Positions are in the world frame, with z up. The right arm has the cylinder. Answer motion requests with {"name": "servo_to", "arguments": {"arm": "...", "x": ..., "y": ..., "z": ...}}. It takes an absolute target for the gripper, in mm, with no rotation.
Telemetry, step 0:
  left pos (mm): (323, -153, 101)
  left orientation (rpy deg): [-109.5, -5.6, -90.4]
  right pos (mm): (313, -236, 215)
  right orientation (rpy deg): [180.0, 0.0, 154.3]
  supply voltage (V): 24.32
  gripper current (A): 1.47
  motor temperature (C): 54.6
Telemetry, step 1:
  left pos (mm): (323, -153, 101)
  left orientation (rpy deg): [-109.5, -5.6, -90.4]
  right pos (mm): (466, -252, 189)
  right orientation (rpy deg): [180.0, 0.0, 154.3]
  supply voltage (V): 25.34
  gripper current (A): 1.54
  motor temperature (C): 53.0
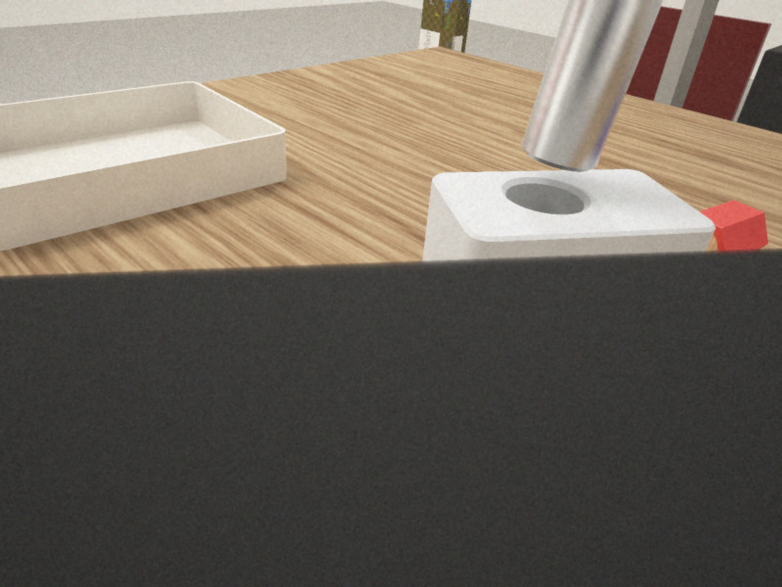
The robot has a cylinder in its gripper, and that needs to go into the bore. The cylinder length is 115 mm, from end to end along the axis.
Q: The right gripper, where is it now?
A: (466, -252, 189)

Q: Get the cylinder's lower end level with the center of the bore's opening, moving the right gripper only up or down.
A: {"name": "servo_to", "arguments": {"arm": "right", "x": 466, "y": -252, "z": 178}}
